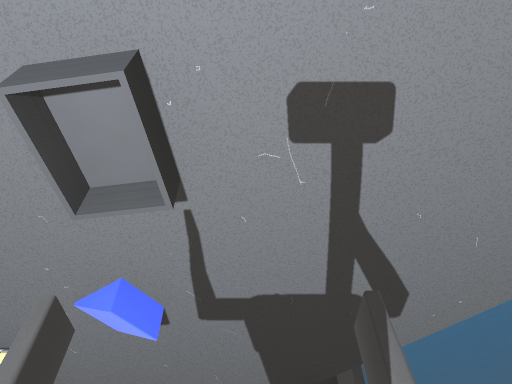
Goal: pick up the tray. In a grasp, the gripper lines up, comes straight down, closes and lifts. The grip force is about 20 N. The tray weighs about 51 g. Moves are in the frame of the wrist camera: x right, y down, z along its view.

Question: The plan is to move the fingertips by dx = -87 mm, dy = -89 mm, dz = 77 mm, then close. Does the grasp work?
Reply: Yes

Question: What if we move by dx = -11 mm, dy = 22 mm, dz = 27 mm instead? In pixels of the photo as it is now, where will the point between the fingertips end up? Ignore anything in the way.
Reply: (194, 344)

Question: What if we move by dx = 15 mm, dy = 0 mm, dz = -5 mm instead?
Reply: (258, 316)

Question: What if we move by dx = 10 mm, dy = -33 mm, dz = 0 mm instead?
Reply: (242, 212)

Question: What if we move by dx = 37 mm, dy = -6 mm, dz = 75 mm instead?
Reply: (298, 256)

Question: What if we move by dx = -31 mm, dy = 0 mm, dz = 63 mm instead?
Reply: (166, 272)

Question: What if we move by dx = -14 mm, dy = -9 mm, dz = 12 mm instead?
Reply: (179, 276)
